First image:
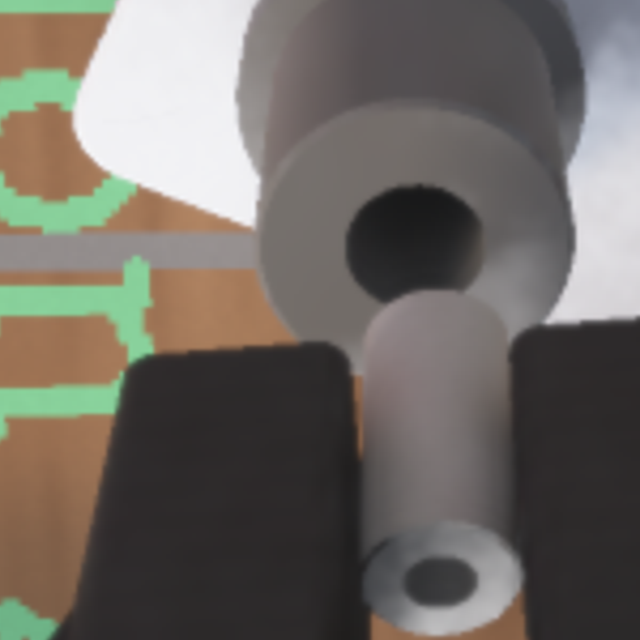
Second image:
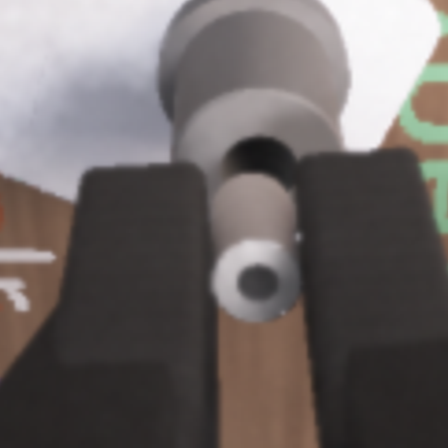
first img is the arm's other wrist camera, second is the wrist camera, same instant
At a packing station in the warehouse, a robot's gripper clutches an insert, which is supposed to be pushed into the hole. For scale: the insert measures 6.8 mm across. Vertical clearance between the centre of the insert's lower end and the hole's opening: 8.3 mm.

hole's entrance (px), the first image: [415, 247]
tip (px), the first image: [436, 344]
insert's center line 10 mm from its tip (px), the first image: [439, 498]
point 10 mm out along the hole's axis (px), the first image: [418, 348]
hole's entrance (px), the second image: [259, 169]
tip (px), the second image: [251, 210]
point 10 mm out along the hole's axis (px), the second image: [262, 229]
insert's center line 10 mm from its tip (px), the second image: [255, 257]
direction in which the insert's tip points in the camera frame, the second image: [-0.14, -0.19, 0.97]
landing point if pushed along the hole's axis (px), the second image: [249, 162]
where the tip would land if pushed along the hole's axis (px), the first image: [433, 261]

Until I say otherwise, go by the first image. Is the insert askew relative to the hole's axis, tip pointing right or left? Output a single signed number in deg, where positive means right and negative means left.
1

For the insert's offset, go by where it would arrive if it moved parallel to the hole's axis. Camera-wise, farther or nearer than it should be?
Farther

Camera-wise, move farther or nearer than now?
Nearer

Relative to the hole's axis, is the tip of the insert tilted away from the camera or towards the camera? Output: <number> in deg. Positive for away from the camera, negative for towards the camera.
-11

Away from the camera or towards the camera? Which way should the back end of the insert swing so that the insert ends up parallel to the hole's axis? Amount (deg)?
towards, 11°

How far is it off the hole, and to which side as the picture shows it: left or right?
0.9 mm to the right

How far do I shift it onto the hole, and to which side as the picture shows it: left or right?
0.9 mm to the left

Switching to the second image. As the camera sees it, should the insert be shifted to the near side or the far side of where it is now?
the far side
